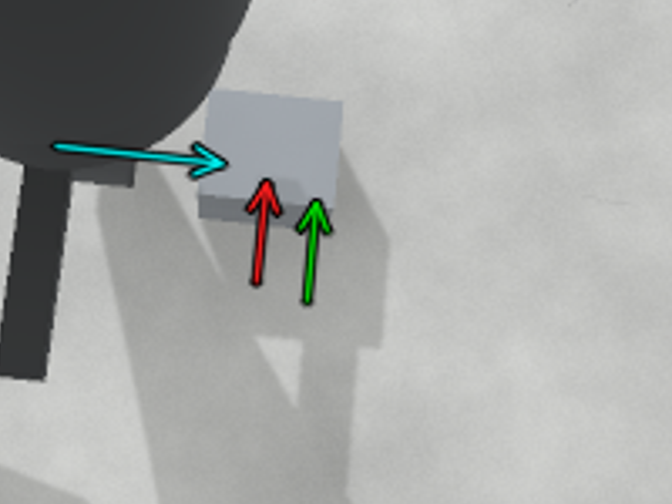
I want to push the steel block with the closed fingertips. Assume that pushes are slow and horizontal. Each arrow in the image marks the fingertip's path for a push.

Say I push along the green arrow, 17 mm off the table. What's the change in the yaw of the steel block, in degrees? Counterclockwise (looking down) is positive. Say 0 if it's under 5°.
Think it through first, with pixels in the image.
The push goes from [307, 301] to [316, 203].
In the image, it goes mostly up.
The center of mass is at [268, 162].
The push's line passes right of the center of mass.
Pushing up, right of the center of mass, turns it counterclockwise.
Answer: 23
